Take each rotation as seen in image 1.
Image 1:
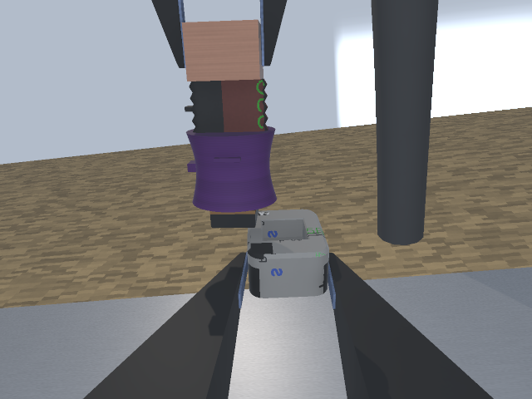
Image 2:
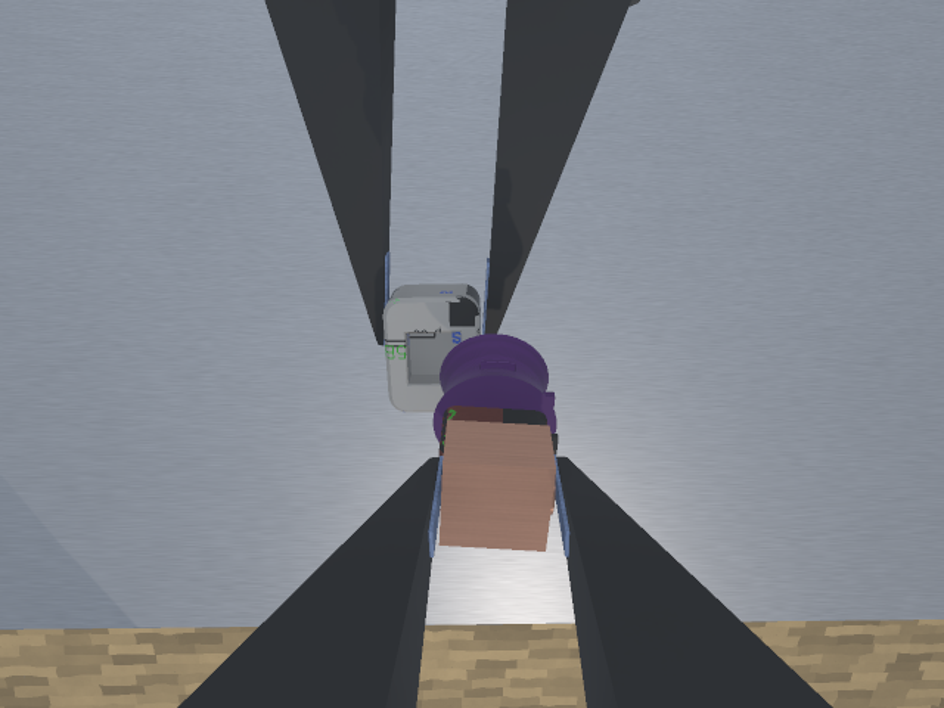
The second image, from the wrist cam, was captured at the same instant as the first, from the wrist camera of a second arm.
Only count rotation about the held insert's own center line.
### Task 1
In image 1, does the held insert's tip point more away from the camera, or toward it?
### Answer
away
